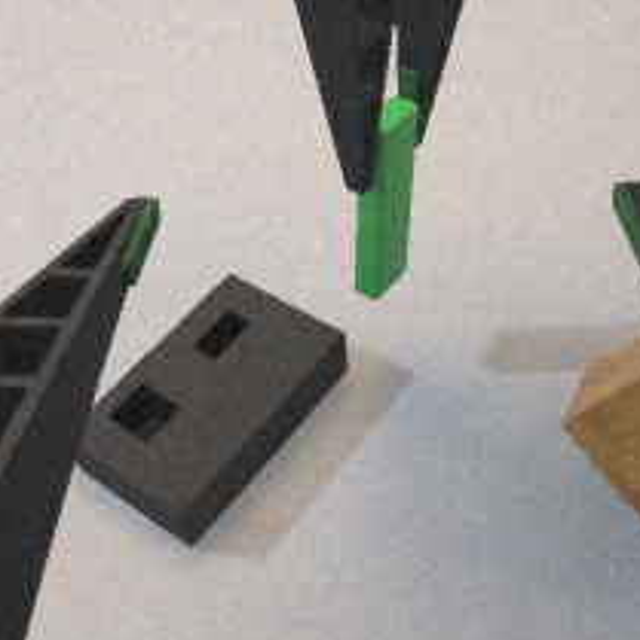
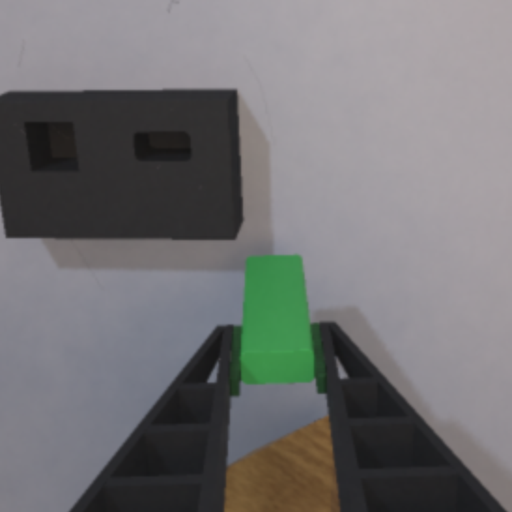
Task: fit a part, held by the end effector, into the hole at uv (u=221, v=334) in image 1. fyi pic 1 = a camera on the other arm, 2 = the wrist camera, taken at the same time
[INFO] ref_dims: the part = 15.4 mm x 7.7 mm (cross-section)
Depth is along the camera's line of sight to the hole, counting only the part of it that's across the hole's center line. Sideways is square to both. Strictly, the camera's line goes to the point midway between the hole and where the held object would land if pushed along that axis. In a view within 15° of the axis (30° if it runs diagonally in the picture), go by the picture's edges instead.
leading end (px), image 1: [380, 279]
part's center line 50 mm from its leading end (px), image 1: [388, 124]
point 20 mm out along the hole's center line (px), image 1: [210, 285]
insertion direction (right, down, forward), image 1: [0.02, 0.79, 0.61]
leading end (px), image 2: [274, 268]
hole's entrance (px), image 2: [162, 146]
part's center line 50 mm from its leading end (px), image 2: [277, 360]
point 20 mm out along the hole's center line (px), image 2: [143, 165]
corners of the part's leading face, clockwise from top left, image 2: [245, 255], [302, 254], [302, 280], [246, 282]
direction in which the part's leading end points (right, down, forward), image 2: [-0.02, -0.36, 0.93]
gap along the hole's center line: 12 mm
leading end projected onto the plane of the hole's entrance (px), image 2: [278, 252]
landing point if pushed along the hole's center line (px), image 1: [381, 307]
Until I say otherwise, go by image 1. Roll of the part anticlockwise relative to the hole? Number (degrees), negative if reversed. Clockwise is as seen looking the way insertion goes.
0
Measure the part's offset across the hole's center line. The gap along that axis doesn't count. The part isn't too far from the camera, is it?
Yes, it is.
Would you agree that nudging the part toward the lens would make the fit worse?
No
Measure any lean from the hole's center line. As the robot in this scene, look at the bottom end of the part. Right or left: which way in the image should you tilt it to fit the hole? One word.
right
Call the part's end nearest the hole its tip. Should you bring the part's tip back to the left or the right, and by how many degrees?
The right, 4°
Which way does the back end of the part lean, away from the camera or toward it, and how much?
Away from the camera, 5 degrees.
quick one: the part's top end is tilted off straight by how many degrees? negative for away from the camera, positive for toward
-5°
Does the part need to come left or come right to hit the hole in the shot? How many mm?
Left, 44 mm
